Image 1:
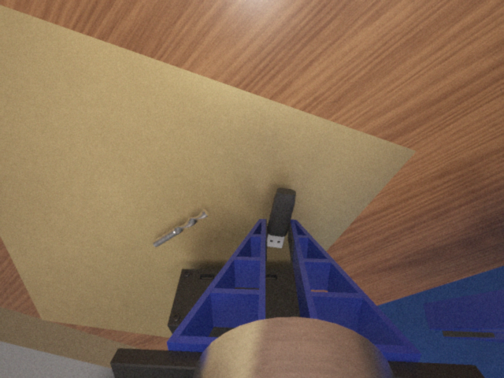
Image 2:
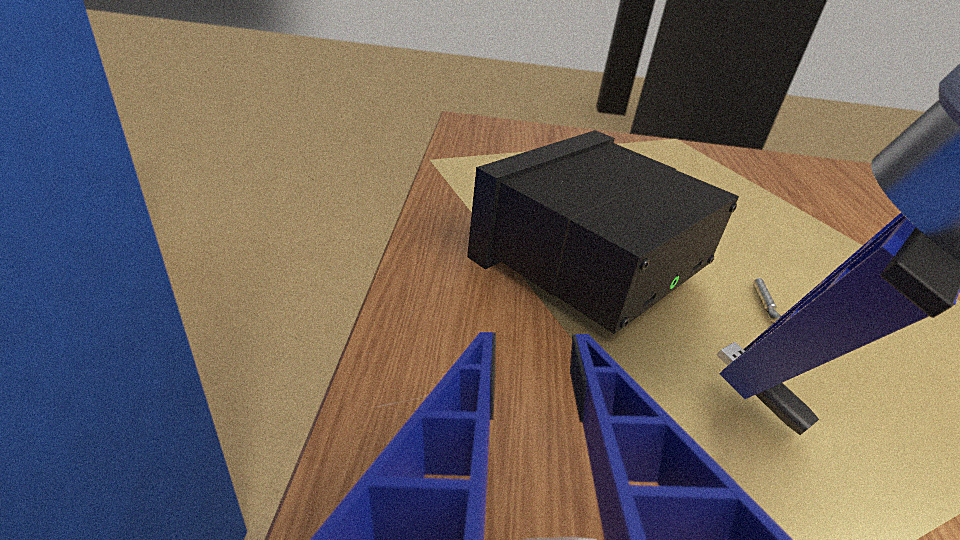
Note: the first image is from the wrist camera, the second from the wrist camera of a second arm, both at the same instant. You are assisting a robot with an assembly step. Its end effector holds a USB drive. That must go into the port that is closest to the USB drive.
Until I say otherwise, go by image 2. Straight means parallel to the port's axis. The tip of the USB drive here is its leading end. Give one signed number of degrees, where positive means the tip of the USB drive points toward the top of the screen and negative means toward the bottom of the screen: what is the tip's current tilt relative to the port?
14
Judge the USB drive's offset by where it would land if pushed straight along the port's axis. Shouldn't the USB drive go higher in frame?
Yes
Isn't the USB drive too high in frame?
No
